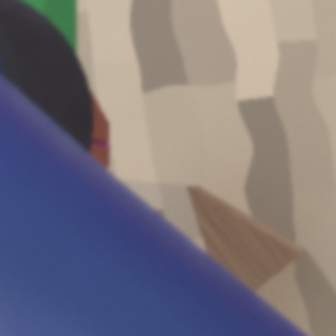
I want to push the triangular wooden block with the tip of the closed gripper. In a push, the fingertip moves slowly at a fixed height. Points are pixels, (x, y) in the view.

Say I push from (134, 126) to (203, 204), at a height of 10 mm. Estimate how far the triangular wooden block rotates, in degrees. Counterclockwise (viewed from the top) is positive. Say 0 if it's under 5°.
0
